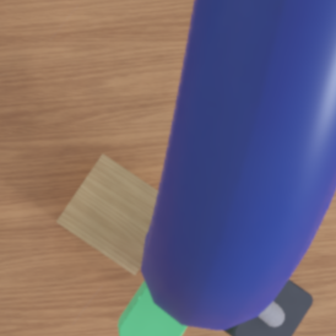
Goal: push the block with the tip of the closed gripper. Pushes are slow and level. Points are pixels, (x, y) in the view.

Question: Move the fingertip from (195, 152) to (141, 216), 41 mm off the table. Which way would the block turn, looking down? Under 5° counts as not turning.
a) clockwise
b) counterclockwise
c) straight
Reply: a
